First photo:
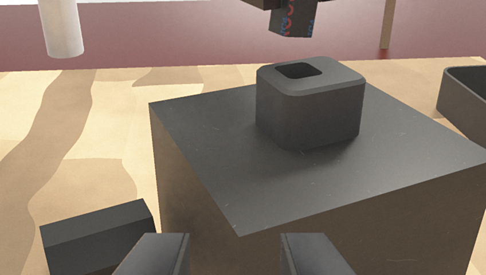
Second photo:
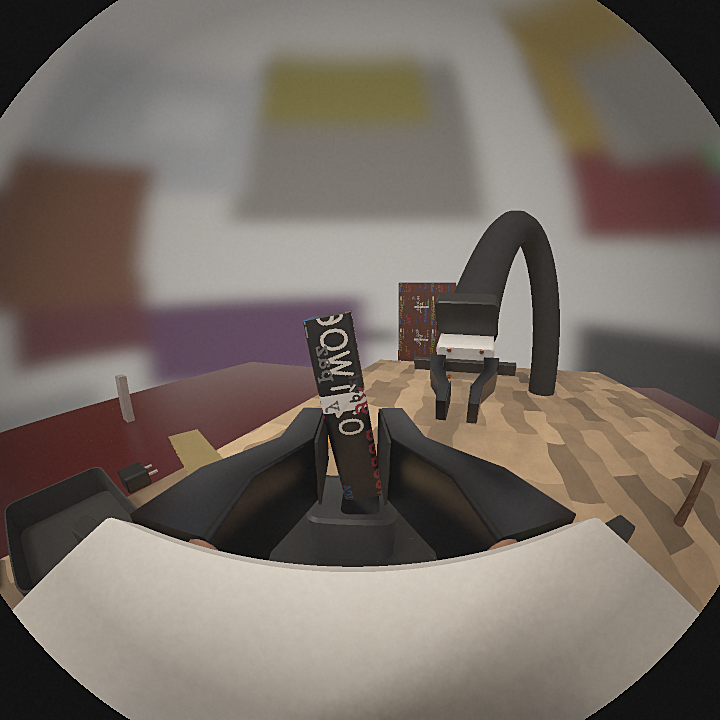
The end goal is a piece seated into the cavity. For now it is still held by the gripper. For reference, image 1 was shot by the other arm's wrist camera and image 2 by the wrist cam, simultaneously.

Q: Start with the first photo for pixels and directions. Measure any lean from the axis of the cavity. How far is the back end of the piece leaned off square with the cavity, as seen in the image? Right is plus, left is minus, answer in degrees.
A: 6°
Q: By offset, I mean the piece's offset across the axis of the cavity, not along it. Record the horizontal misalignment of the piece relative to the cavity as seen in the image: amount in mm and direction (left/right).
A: 4 mm left
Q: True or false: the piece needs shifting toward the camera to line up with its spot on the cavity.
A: True
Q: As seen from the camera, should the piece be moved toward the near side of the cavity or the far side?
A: near
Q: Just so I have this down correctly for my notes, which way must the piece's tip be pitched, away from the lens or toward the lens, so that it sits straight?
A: Away
